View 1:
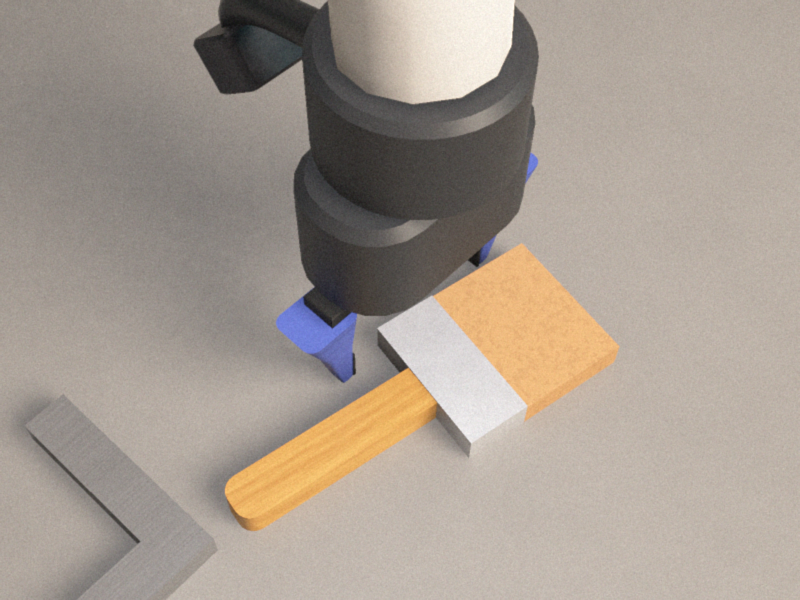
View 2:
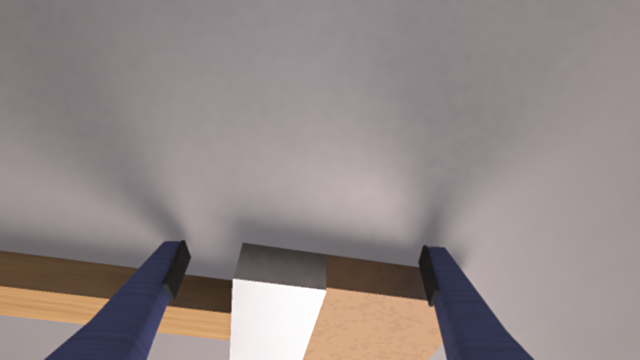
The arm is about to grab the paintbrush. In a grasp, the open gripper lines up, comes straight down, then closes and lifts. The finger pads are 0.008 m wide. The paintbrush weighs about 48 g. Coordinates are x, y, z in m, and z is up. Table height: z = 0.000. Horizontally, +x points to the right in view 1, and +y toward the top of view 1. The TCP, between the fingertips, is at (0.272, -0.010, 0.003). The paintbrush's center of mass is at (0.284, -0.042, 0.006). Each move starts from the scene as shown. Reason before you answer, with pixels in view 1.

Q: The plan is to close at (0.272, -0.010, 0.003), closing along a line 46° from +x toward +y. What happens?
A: Open fingertips: (348, 367) and (469, 262)
Their height above the table: 0.003 m
Way in: clear.
The fingers overlap it by 0.010 m from their tips.
They meet a corner or a slope.
That's too steep for friction to hold.
Answer: It slips out as the fingers close.

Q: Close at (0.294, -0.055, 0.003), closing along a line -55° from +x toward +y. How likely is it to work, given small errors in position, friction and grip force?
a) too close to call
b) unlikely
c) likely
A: Open fingertips: (418, 347) and (530, 483)
Their height above the table: 0.003 m
Way in: a finger hits the paintbrush at (426, 329).
Answer: b

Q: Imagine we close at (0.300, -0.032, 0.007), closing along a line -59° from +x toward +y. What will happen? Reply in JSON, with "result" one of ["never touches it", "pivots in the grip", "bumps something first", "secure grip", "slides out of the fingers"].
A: Open fingertips: (437, 289) and (537, 424)
Their height above the table: 0.007 m
Way in: clear.
The fingers overlap it by 0.006 m from their tips.
Width at the pads: 0.059 m
Once gripped, the pads press on it head-on.
Weight: about 48 g
Center of mass: (444, 378), 0.018 m horizontally from the middle of where it's gripped
The pads can hold that.
Answer: {"result": "secure grip"}
